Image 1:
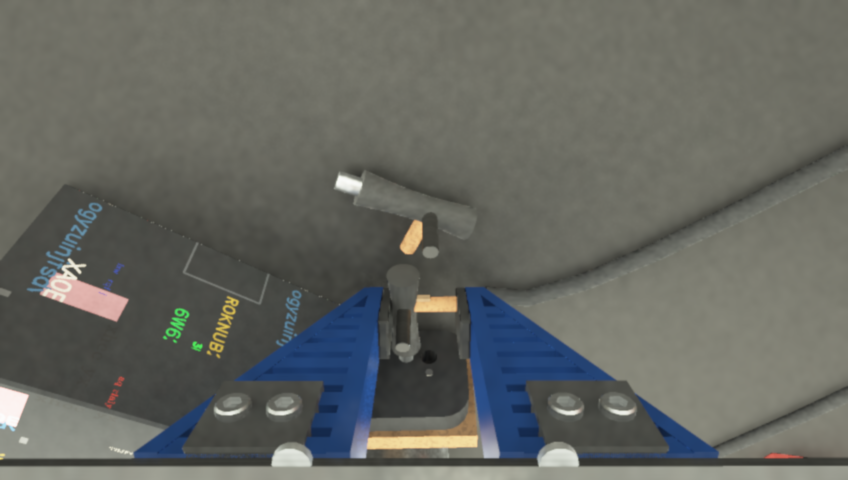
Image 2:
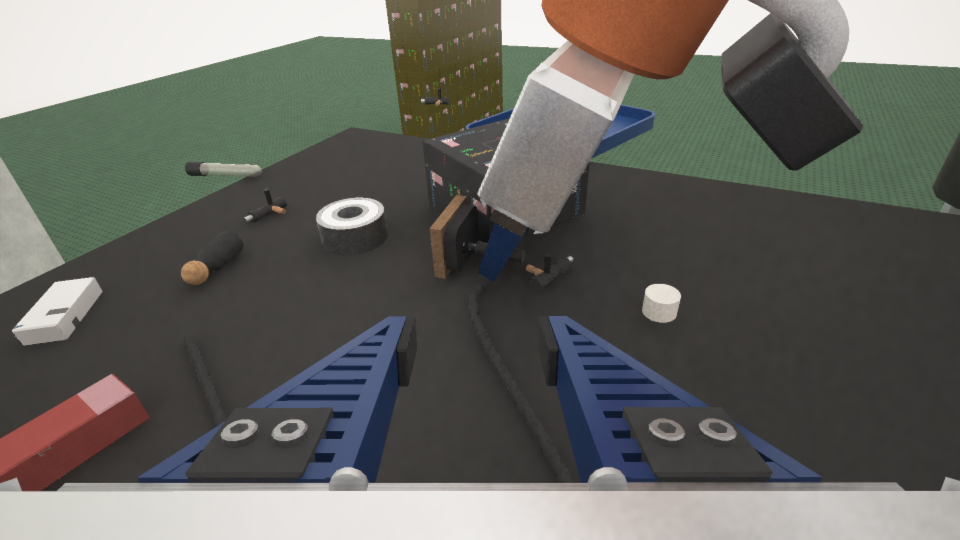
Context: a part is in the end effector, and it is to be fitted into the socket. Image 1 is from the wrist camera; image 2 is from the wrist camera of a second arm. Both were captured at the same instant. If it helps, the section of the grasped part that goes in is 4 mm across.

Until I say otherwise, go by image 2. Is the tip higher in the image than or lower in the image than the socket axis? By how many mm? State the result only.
higher, 4 mm
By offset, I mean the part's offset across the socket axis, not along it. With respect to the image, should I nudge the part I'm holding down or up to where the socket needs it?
down
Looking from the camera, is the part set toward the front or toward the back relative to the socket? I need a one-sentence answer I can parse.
It is set toward the back.
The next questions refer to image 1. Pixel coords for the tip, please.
[406, 356]
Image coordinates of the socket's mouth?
[428, 357]
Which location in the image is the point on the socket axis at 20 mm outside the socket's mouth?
[426, 310]
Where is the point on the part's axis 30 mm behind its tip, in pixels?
[403, 279]
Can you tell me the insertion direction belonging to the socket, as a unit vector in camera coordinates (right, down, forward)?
[0.05, 0.73, 0.69]
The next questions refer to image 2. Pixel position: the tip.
[469, 246]
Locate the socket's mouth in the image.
[463, 252]
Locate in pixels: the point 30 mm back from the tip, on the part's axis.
[521, 255]
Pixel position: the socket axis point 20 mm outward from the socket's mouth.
[498, 256]
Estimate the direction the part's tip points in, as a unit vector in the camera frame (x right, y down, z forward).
[-0.94, -0.20, 0.29]
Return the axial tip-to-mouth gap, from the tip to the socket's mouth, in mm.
1 mm
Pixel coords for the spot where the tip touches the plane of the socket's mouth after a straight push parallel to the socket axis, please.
[467, 245]
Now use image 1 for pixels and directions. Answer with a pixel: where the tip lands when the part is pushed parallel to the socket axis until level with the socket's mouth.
[406, 358]
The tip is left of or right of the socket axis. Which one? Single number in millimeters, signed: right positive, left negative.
-6
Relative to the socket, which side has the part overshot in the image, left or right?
Left
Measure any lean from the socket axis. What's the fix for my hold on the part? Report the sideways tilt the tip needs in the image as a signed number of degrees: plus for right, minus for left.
2°
